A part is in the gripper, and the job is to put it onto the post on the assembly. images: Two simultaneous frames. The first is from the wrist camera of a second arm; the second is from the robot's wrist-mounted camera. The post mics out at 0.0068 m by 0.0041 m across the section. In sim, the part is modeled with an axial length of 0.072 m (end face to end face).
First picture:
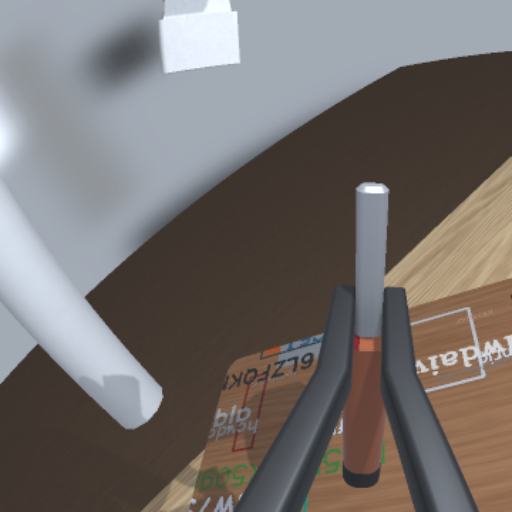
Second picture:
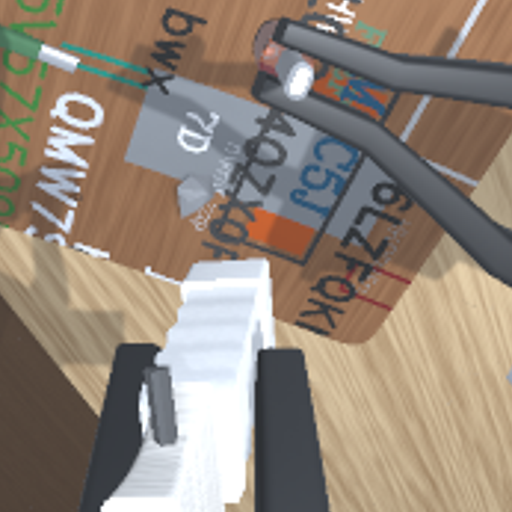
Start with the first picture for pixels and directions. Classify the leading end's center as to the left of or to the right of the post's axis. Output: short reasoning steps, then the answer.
Leading end at (199, 69), post at (372, 184)
Gap along the axis ≈ 26.4 mm
Pushed straight on, it lands at (216, 188)
Its miss has a component of 157.4 px to the left
Scale that way ≈ 4.78 px/mm
Offset = 157.4 / 4.78 = 32.9 mm
Answer: left
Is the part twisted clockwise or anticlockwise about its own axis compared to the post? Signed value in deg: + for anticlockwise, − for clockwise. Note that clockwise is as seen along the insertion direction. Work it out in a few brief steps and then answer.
Across its leading end, its midline runs from (162, 75) to (235, 64)
Matched to the post, that would run from (166, 74) to (234, 64)
So it's rolled about 27° anticlockwise
Answer: 27
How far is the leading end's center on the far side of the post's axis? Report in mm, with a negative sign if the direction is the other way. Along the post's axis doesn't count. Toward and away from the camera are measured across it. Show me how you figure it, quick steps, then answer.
Leading end at (199, 69), post at (372, 184)
Gap along the axis ≈ 26.4 mm
Pushed straight on, it lands at (216, 188)
Its miss has a component of 9.0 px further from the camera
Scale that way ≈ 1.74 px/mm
Offset = 9.0 / 1.74 = 5.2 mm
Answer: 5.2
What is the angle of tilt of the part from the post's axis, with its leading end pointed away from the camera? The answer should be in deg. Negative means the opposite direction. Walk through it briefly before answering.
If it were straight, the part would be seen about 85° from end-on
It's seen about 89° from end-on
Its back end leans 89 - 85 = 4° further from the camera, so its leading end points nearer to the camera
Answer: -4
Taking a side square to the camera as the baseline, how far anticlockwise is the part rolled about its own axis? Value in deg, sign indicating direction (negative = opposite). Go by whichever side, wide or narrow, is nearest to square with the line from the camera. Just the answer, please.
6
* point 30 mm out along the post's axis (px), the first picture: (374, 40)
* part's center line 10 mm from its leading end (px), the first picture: (195, 21)
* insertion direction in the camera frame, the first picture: [0.02, 0.74, 0.68]
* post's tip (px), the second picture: (299, 81)
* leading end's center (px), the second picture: (233, 305)
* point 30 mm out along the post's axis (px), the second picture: (313, 103)
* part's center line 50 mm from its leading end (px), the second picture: (189, 457)
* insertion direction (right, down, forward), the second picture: [0.09, -0.49, 0.87]
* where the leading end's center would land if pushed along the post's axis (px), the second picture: (234, 255)
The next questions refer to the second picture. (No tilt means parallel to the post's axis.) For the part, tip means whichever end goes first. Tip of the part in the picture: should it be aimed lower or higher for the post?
higher
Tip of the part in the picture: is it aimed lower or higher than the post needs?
lower
